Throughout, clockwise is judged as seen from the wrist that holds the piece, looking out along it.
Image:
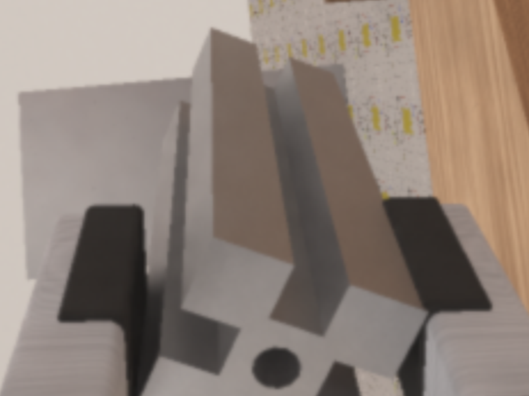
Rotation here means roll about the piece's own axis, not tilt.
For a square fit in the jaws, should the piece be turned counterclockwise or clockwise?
counterclockwise

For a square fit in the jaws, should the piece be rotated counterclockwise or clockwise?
counterclockwise
